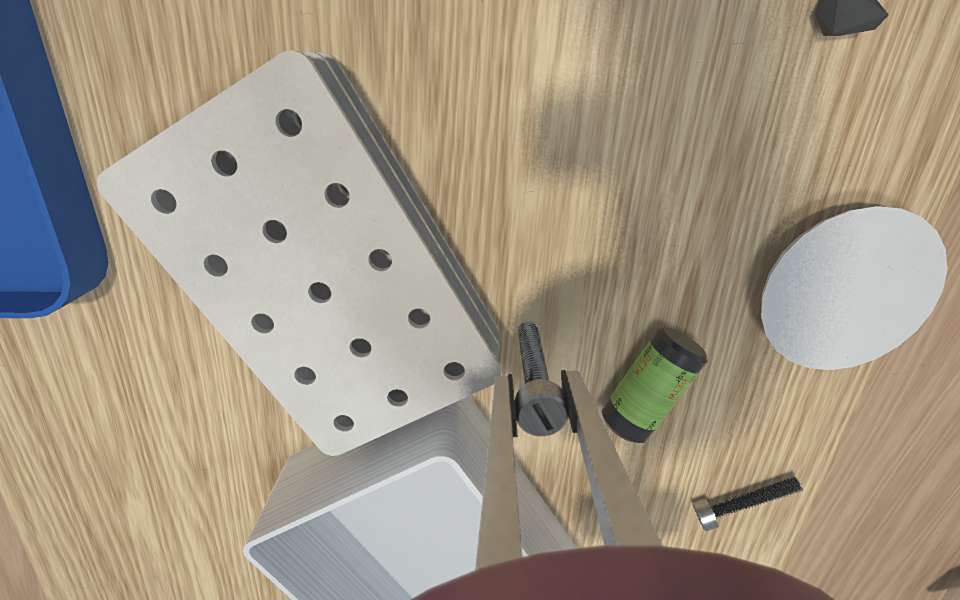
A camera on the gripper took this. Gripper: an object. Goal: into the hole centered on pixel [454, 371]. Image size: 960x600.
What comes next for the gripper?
Move the object 29.0 mm to the left and 18.4 mm away from the viewer. Then slide it straight in.
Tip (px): (528, 329)
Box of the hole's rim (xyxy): [443, 362, 464, 380]
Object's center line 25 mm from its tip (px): (533, 364)
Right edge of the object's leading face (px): (538, 329)
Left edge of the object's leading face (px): (518, 330)
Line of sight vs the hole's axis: 32°
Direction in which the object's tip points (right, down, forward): [0.00, -0.42, 0.91]
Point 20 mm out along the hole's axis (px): (451, 401)
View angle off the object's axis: 28°
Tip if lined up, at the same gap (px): (454, 373)
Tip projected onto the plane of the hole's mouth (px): (527, 328)
